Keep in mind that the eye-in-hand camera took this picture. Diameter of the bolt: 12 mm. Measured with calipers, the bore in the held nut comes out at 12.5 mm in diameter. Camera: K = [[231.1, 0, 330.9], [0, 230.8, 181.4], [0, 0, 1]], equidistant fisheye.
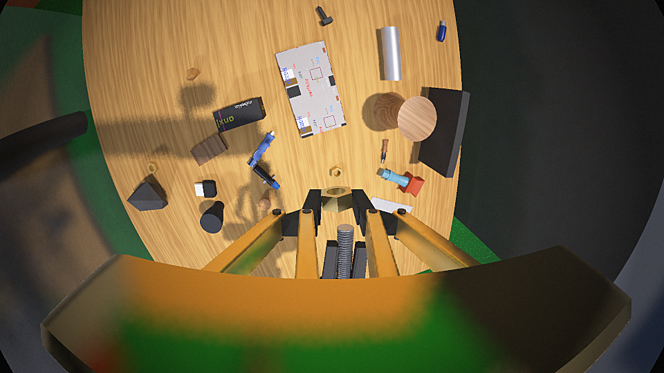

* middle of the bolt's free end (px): [345, 227]
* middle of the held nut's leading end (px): [337, 205]
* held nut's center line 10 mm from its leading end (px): [336, 191]
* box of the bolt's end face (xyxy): [337, 223, 354, 231]
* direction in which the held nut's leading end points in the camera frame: [0.09, 0.95, 0.31]
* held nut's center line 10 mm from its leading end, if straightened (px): [337, 191]
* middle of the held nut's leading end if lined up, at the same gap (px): [346, 205]
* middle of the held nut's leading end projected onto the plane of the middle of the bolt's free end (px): [337, 227]

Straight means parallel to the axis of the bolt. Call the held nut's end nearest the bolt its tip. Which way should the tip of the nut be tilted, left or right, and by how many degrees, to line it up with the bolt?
Left, 6 degrees

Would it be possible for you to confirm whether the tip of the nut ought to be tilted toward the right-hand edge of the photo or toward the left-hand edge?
It ought to be tilted toward the left-hand edge.
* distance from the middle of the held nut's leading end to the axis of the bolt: 5.8 mm
